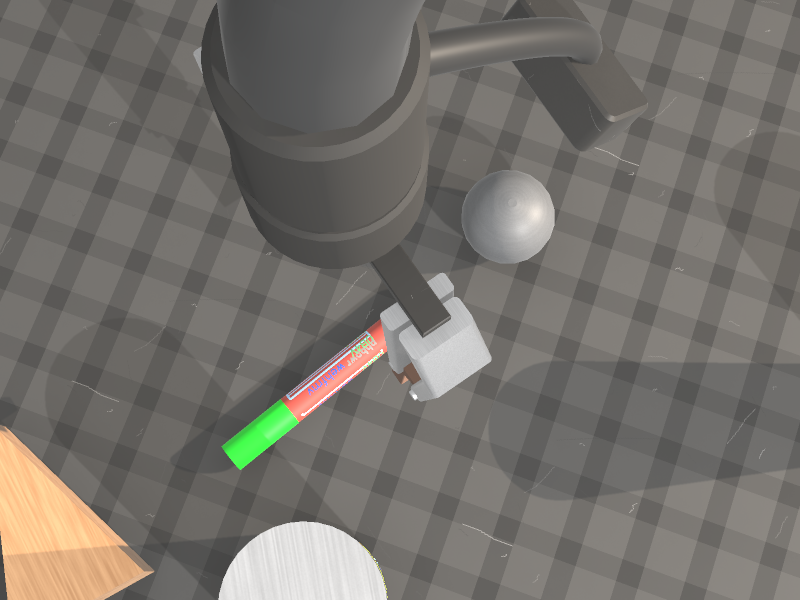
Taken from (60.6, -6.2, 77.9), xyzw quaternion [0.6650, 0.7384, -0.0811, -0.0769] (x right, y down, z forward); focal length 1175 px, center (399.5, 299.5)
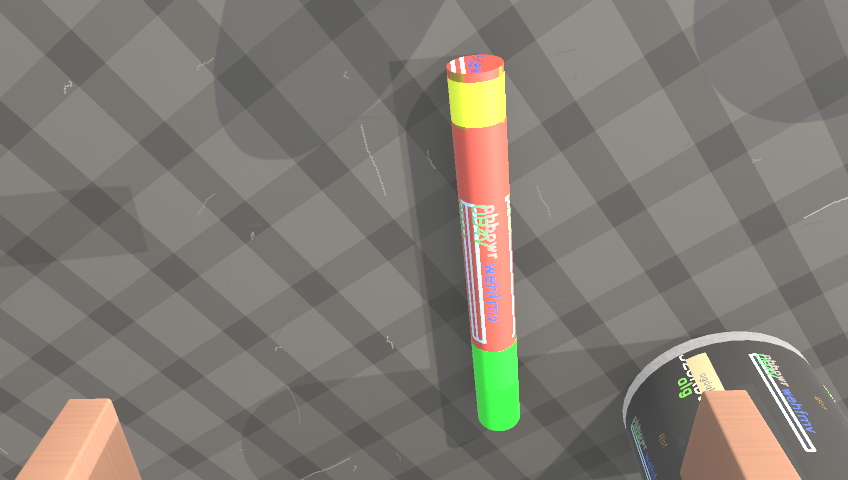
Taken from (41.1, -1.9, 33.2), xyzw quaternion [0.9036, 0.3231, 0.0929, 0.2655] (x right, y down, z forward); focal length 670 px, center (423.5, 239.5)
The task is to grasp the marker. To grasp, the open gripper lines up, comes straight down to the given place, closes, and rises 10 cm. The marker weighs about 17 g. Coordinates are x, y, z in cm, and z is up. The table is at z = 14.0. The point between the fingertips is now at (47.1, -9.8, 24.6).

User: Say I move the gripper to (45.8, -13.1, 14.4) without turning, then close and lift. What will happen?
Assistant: A finger hits the marker on the way in.
